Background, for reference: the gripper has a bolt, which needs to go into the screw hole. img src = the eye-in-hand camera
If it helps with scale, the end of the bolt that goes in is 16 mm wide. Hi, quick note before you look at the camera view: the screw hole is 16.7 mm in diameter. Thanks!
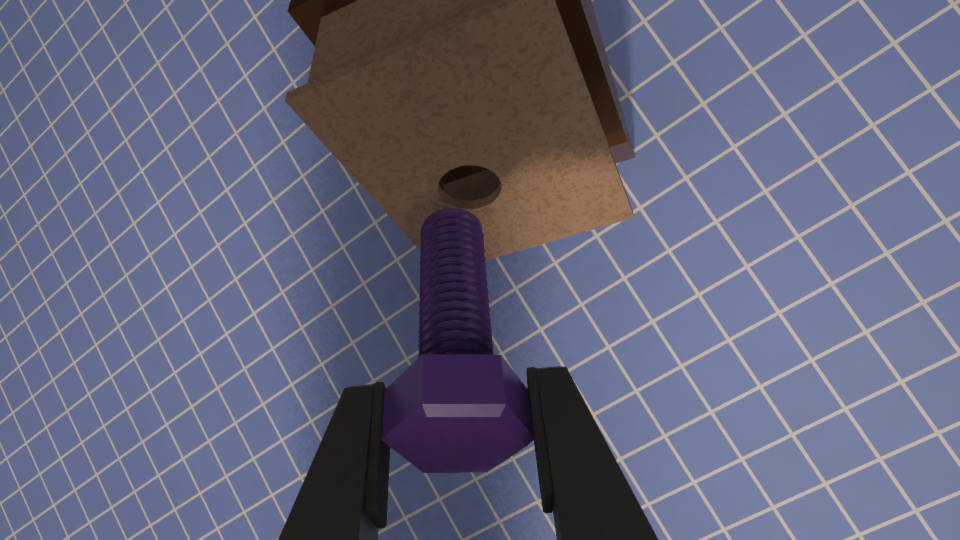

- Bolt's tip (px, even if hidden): [451, 230]
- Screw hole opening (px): [469, 188]
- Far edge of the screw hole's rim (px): [469, 208]
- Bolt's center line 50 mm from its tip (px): [458, 407]
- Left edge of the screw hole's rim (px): [438, 188]
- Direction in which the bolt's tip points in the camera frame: [-0.06, -0.73, 0.68]
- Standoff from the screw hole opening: 0.0135 m
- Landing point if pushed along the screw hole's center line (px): [451, 190]
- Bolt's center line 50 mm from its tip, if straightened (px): [453, 423]
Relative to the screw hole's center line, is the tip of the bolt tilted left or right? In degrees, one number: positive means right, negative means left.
-1
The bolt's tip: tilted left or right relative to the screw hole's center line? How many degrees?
Left, 1°
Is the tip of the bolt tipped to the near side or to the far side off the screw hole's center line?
Far side
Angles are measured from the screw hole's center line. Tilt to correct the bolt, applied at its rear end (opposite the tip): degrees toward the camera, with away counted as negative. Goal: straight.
-8°
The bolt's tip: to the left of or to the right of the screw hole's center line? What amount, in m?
Left, 0.0048 m
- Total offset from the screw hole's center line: 0.0048 m
